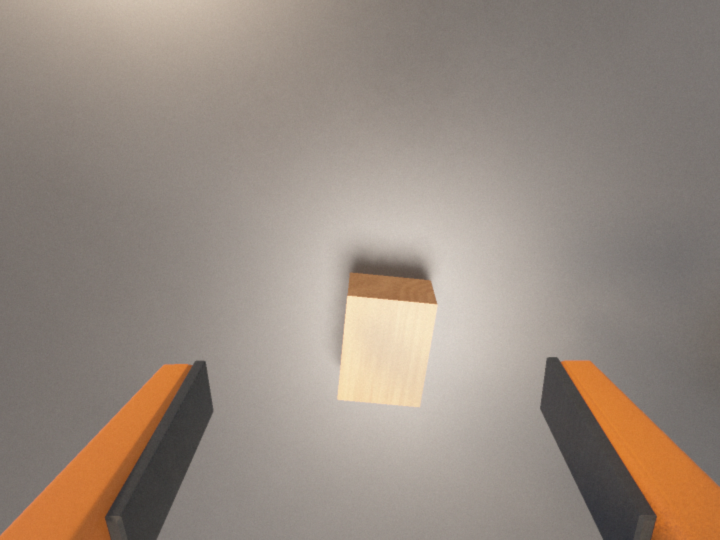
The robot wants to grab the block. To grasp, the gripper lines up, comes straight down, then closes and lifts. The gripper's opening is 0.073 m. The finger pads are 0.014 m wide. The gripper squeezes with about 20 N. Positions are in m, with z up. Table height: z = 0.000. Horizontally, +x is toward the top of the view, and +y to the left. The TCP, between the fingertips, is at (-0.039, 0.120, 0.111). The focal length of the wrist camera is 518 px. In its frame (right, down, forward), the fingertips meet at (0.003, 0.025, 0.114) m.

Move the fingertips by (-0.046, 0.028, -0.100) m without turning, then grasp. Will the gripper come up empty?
Yes.
